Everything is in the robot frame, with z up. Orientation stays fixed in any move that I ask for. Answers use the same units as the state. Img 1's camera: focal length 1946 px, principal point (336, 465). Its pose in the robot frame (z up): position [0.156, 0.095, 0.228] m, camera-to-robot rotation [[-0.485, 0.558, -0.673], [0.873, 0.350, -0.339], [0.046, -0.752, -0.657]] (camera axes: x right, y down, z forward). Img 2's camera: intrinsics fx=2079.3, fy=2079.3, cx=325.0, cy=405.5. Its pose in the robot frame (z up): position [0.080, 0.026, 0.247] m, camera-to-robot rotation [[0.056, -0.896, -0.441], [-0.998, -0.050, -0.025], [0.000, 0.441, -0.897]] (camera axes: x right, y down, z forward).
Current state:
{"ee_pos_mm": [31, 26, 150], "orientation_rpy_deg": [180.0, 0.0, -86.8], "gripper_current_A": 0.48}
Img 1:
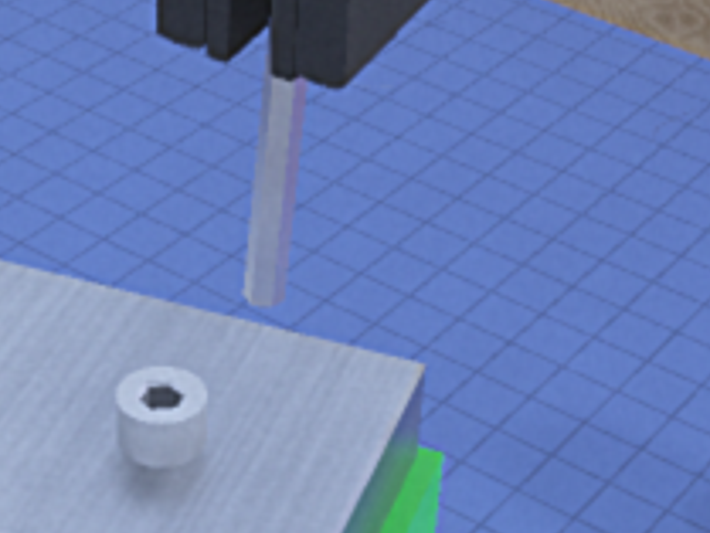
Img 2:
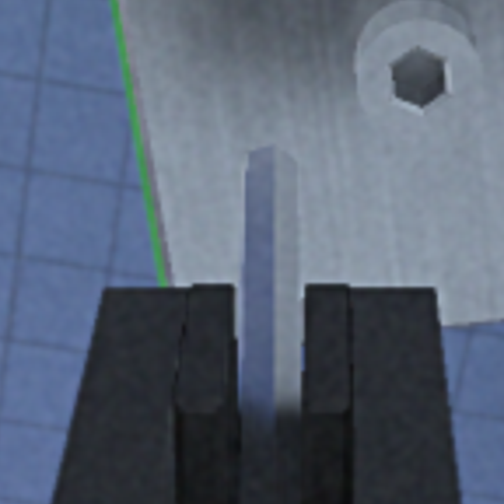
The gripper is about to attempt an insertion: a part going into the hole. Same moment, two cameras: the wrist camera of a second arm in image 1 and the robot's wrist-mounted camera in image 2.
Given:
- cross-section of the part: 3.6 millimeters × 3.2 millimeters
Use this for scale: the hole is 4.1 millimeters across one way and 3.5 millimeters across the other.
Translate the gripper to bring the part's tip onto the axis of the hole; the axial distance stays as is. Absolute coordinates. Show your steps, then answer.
Now at [31, 26, 150]
Move by [2, -10, 0]
x: 31 + 2 = 33
y: 26 - 10 = 16
z: 150 + 0 = 150
Answer: [33, 16, 150]
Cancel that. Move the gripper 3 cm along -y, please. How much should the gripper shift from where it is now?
[0, -30, 0]
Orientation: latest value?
[180.0, 0.0, -86.8]
